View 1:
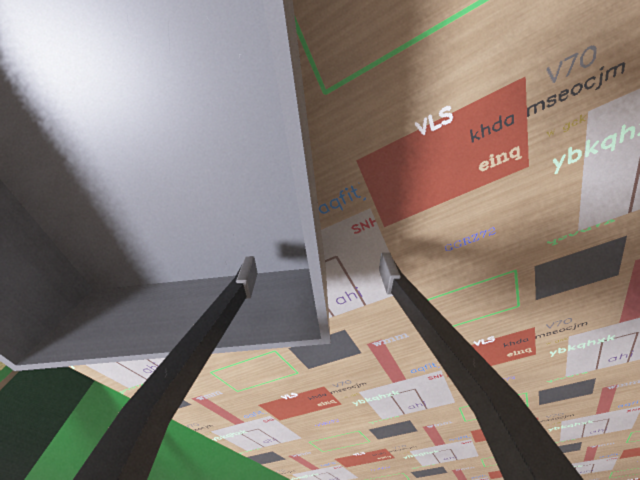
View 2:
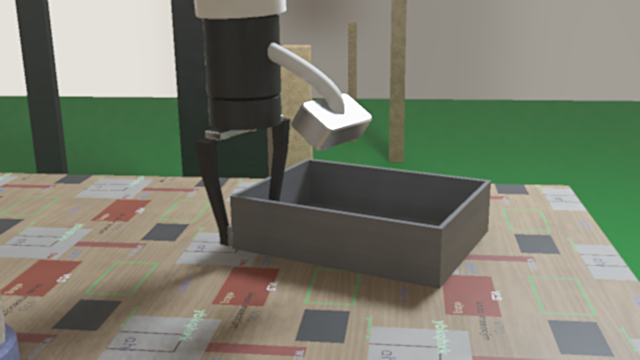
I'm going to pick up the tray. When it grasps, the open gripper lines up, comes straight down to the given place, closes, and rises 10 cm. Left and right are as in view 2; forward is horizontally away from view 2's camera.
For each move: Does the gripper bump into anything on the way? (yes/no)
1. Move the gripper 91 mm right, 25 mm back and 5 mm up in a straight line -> no
